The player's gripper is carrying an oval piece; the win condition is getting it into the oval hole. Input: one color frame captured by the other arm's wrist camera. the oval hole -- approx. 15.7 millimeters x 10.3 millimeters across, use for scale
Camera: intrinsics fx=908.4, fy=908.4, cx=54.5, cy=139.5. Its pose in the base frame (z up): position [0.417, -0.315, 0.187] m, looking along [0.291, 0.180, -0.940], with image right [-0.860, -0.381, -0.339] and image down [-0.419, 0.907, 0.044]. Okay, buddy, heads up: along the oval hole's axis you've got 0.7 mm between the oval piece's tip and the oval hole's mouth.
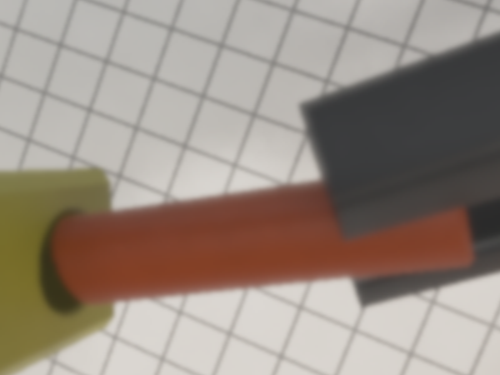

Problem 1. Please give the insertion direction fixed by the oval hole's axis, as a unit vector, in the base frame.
[0.89, 0.45, -0.07]
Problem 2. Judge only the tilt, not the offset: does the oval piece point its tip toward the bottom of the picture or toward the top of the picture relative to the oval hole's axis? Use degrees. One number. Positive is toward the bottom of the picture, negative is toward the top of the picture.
+7.7
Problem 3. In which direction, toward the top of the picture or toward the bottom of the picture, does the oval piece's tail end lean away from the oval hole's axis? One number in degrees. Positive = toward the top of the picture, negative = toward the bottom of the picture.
+7.7
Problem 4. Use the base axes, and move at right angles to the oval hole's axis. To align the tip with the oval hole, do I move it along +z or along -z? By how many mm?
0 mm
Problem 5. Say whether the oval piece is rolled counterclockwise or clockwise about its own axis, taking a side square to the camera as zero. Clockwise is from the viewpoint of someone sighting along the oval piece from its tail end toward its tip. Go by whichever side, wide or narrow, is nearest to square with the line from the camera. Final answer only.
clockwise
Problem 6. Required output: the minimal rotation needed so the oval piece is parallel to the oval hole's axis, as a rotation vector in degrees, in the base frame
[-1, 1, -8]
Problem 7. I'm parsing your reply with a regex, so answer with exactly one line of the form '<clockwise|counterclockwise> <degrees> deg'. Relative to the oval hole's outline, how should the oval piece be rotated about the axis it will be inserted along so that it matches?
counterclockwise 22.1 deg
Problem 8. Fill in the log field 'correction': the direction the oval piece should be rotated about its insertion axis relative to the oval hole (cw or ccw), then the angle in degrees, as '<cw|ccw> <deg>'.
ccw 22.1
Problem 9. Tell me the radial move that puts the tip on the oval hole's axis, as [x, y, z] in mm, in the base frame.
[0.0, -0.1, 0.0]
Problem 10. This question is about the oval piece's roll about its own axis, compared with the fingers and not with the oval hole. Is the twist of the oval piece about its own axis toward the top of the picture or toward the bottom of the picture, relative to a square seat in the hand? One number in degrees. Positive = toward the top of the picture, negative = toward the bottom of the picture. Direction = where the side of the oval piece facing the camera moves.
+0.6
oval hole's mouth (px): (72, 261)
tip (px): (78, 262)
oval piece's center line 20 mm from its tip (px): (276, 236)
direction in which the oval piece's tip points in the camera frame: [-0.91, 0.17, 0.39]
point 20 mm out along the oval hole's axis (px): (271, 265)
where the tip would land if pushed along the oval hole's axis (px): (72, 261)
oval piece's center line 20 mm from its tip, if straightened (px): (278, 266)
